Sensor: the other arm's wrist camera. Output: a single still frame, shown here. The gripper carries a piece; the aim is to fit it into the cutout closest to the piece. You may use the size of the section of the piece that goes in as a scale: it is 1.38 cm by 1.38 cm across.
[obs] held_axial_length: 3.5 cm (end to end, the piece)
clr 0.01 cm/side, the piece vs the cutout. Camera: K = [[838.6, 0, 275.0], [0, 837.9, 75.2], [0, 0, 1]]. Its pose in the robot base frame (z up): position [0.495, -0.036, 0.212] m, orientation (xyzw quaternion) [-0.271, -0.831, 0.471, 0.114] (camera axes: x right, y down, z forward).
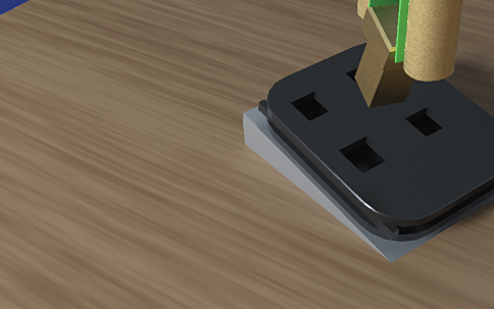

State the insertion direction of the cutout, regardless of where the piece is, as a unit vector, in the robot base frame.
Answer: [0.01, -0.18, -0.98]
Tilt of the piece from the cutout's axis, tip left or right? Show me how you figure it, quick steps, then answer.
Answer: Tip at (378, 90)
20 mm back along its center line: (393, 54)
If it were straight, that would be at (386, 46)
The difference has a component of 8.6 px right
At about 2.99 px/mm, that's 8.6 / 2.99 = 2.9 mm
Its tail end leans asin(2.9 / 20) = 8° that way, so its tip points left
Answer: Left
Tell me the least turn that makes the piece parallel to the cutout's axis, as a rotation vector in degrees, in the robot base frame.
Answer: [12, 0, 0]
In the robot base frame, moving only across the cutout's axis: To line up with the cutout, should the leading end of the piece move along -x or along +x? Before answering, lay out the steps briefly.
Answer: Move right ≈ -1.4 mm, along [-0.70, 0.70, -0.13]
Move farther from the camera ≈ -3.4 mm, along [-0.71, -0.69, 0.12]
x: -1.4 × -0.7 + -3.4 × -0.71 = 3.4 mm
Answer: +x
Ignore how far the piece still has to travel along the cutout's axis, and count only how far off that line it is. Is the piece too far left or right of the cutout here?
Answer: right
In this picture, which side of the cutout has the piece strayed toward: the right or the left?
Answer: It has strayed toward the right.
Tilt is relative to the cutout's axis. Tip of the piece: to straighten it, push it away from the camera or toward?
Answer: Toward
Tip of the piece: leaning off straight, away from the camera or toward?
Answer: Away
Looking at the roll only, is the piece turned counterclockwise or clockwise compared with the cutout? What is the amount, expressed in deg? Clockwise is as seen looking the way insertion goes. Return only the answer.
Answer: 17° clockwise
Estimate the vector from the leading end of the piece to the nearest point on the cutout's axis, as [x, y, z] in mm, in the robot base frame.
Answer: [3.4, 1.4, -0.2]
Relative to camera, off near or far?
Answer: Far
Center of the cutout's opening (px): (364, 154)
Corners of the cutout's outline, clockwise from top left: (338, 150), (366, 135), (391, 158), (362, 173)
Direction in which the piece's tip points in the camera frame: [-0.15, 0.63, 0.76]
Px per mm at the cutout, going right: 2.7
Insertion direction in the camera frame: [-0.04, 0.76, 0.65]
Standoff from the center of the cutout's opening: 29.1 mm
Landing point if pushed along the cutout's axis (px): (369, 148)
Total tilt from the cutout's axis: 12°
